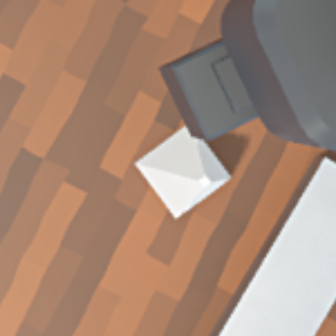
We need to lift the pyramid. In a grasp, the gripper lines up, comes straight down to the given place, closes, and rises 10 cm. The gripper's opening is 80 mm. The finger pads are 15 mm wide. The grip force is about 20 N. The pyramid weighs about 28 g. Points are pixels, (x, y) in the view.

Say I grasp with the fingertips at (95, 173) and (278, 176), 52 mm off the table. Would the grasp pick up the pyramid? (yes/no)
yes
